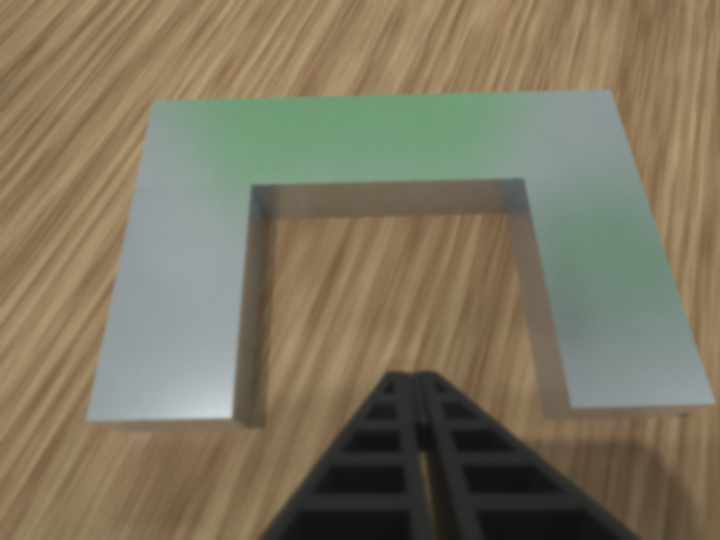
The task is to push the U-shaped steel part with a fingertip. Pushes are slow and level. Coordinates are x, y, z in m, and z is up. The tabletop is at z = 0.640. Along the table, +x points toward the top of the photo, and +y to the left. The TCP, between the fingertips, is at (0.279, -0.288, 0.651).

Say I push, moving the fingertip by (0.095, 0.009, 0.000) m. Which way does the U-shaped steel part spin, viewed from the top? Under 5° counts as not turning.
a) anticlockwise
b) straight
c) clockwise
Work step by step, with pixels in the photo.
The push goes from (410, 386) to (364, 59).
In the photo, it goes mostly up.
The center of mass is at (387, 218). Projected to the push's height, it's at (387, 212).
The push's line passes through the center of mass.
Pushing up, through the center of mass, slides it with almost no turn.
Answer: b
